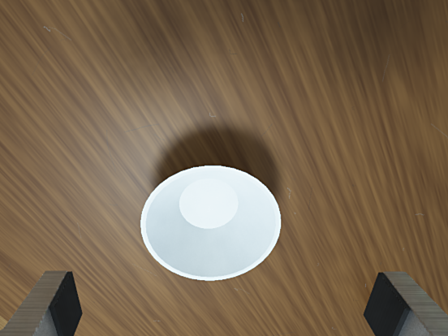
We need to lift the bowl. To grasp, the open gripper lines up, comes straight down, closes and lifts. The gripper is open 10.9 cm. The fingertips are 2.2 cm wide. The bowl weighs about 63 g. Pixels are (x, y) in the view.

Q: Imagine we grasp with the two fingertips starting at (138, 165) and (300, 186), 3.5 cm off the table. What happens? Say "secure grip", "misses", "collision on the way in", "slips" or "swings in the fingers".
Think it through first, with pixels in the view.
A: Way in: clear.
The fingers overlap it by 0.2 cm from their tips.
They meet a corner or a slope.
That's too steep for friction to hold.
Answer: slips
